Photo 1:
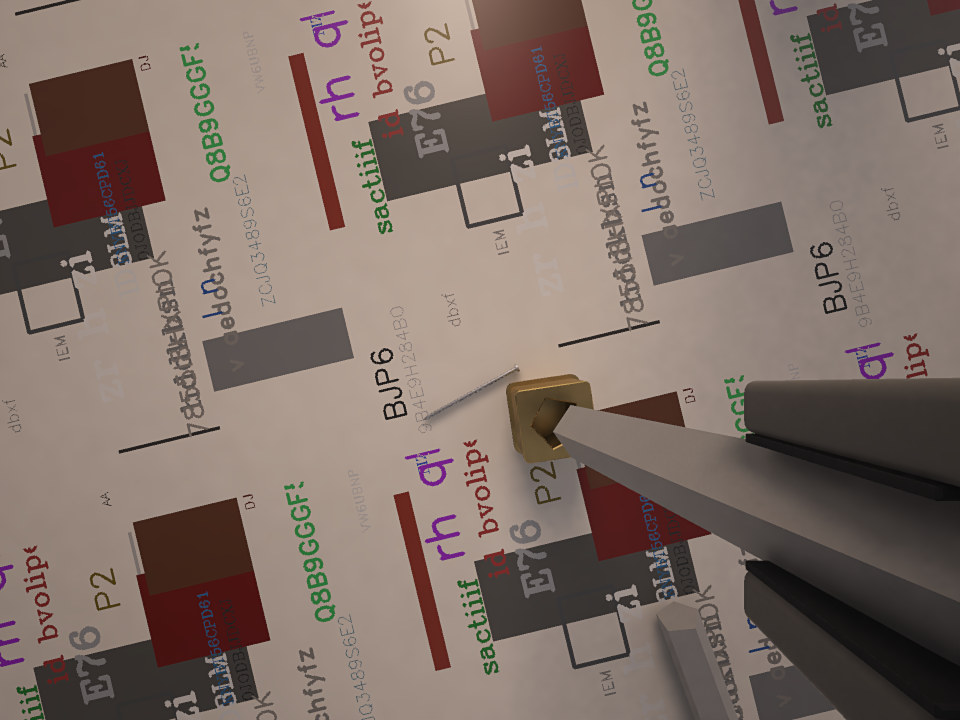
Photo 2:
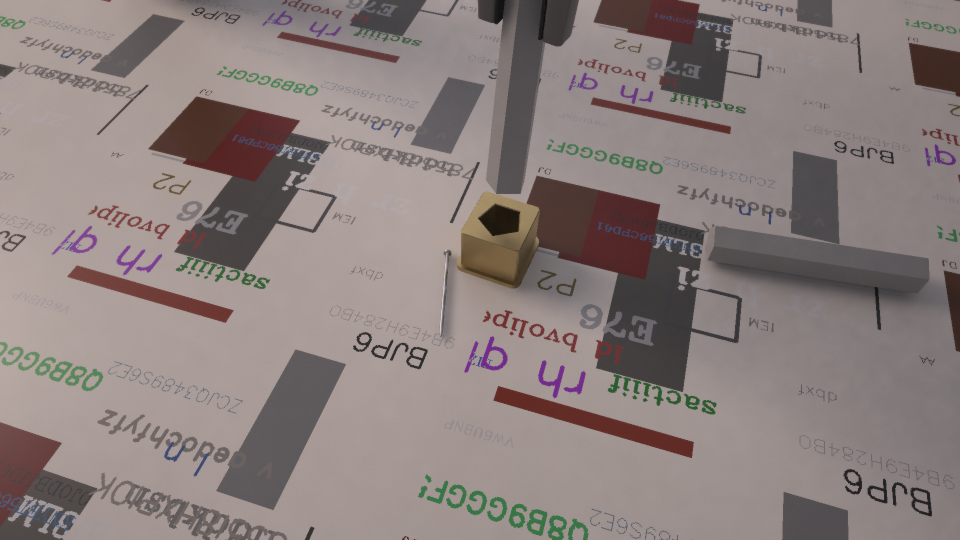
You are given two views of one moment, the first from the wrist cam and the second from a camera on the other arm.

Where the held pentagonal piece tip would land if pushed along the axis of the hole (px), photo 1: (565, 421)

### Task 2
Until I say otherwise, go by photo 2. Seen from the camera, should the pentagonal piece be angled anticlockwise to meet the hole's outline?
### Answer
Yes

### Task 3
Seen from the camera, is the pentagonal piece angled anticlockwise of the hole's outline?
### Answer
No

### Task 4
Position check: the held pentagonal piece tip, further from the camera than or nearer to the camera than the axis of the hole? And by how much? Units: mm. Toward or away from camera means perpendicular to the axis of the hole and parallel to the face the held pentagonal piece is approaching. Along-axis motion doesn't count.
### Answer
3.0 mm further

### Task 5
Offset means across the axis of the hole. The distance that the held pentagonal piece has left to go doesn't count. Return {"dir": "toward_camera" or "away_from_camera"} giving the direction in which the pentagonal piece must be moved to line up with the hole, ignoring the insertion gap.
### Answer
{"dir": "toward_camera"}

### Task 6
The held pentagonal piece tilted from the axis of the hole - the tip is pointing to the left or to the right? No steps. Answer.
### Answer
Left

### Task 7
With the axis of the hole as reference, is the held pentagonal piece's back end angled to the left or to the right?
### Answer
Right
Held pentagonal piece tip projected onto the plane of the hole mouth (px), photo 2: (503, 215)

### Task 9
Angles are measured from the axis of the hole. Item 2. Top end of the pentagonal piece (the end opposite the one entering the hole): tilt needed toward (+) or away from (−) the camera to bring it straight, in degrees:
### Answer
9°
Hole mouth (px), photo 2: (501, 219)
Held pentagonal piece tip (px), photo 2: (506, 184)
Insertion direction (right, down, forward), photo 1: [0.00, 0.00, 1.00]
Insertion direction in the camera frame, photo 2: [-0.03, 0.62, 0.78]
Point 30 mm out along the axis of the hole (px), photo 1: (576, 437)
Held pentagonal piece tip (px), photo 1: (578, 430)

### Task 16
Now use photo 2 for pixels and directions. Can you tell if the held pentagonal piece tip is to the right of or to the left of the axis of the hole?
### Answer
Right

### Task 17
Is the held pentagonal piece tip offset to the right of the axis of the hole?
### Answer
Yes
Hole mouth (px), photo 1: (557, 422)
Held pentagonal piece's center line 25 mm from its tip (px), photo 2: (512, 137)
